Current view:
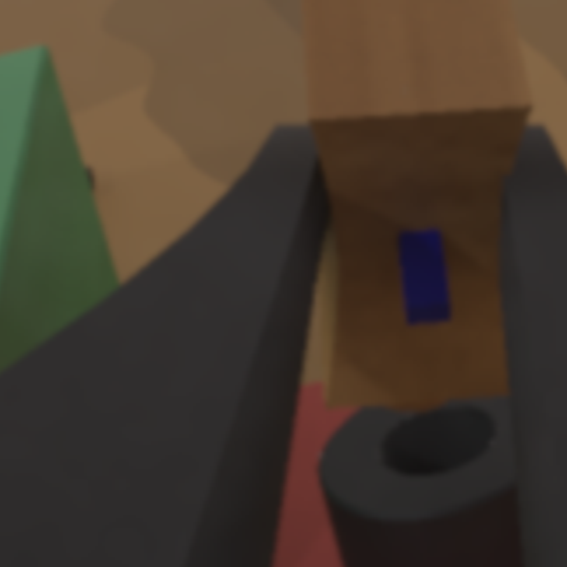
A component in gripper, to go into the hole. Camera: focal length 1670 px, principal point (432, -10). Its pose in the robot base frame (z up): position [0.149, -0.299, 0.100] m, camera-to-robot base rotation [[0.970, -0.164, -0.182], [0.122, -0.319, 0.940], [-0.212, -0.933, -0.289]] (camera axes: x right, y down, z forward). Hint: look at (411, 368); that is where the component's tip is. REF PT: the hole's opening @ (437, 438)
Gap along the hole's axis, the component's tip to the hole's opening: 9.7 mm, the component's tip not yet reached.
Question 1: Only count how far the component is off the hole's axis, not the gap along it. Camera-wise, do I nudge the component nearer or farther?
farther
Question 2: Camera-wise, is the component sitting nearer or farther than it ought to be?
nearer
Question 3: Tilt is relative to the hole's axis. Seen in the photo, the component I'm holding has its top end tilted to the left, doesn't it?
No
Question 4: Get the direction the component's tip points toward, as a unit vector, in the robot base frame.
[-0.24, 0.31, -0.92]
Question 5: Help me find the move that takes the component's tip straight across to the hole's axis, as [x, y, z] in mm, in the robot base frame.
[-0.1, 3.2, 0.0]
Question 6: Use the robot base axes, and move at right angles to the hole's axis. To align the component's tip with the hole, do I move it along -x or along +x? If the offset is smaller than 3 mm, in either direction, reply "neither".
neither
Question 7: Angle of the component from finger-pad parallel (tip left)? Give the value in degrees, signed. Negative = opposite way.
0
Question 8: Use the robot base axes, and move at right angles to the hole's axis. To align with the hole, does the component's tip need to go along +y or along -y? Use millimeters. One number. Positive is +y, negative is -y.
+3
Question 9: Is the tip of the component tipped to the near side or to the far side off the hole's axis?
Far side
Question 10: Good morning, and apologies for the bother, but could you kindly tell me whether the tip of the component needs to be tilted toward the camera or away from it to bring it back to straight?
Toward
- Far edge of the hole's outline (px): (429, 408)
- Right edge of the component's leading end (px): (464, 360)
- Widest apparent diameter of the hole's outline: 120 px
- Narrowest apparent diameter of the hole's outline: 64 px
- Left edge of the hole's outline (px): (379, 454)
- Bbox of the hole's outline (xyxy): [379, 404, 495, 474]
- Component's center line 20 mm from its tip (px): (410, 214)
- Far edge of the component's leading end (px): (405, 328)
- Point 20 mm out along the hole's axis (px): (391, 254)
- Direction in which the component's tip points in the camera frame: [0.00, 0.80, 0.60]
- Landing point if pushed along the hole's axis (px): (434, 457)
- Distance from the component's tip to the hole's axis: 3 mm
